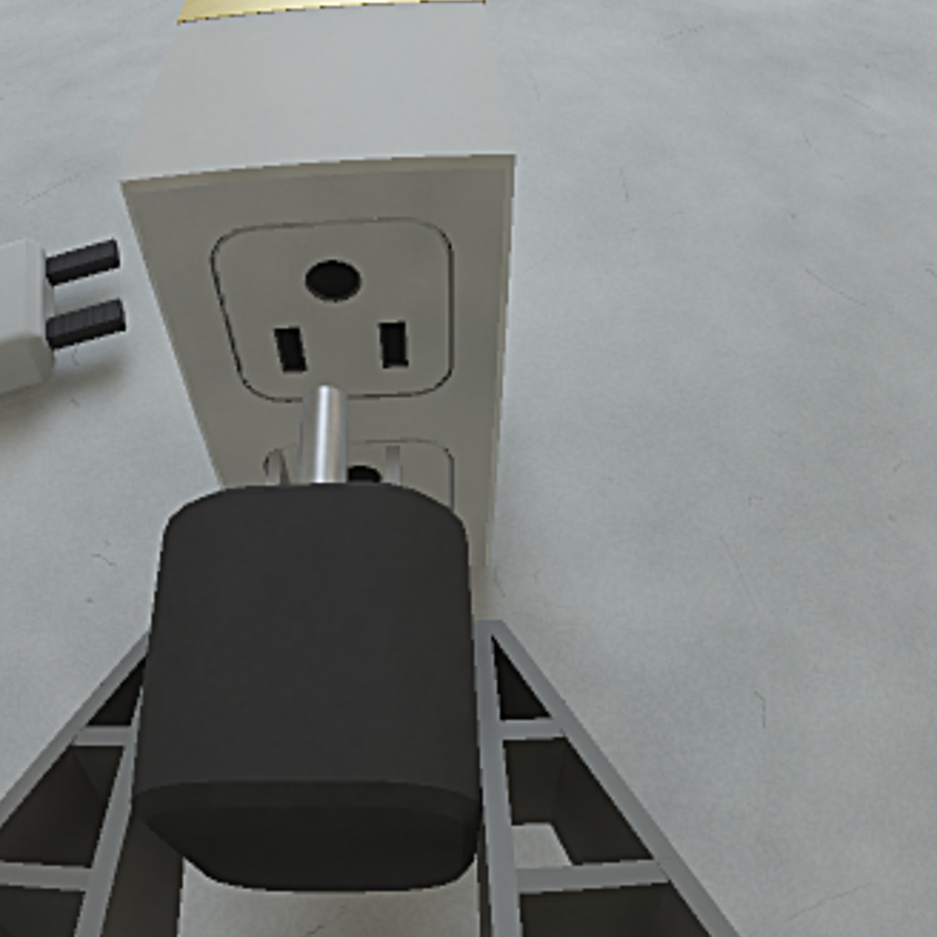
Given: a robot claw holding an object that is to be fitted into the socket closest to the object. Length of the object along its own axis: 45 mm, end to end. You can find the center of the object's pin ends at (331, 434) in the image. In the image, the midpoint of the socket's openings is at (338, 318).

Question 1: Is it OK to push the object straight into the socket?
Yes. It's lined up and straight, so guide it straight in.
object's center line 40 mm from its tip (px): (320, 805)
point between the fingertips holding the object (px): (327, 664)
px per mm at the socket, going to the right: 8.4
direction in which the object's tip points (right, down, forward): [-0.01, -0.84, 0.54]
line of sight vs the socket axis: 44°
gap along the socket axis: 0.0176 m
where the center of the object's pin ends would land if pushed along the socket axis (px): (336, 319)
